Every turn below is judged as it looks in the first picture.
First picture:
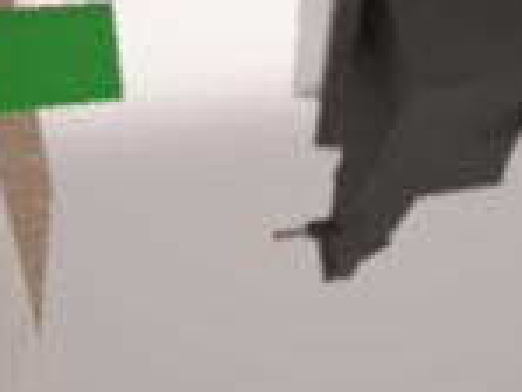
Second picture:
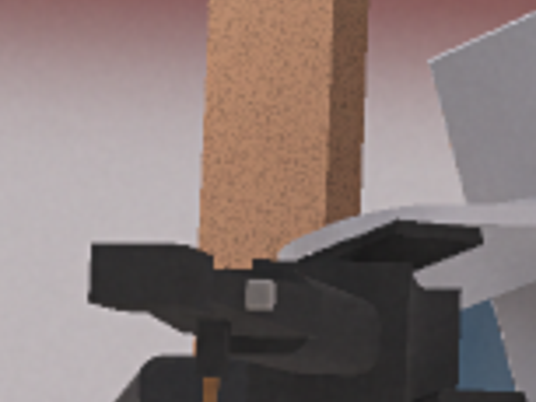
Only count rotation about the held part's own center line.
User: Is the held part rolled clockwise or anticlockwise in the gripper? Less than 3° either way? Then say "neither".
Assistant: Anticlockwise
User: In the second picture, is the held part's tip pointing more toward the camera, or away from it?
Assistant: Toward
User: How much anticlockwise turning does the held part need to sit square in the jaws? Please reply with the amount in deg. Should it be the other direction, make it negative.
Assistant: -18
